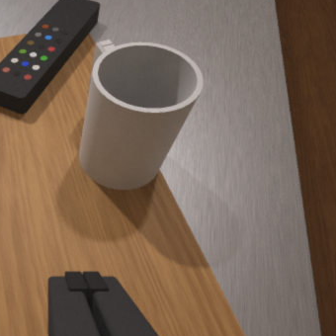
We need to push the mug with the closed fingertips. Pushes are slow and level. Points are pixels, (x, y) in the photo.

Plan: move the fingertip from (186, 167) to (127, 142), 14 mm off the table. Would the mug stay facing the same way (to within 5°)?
Yes.
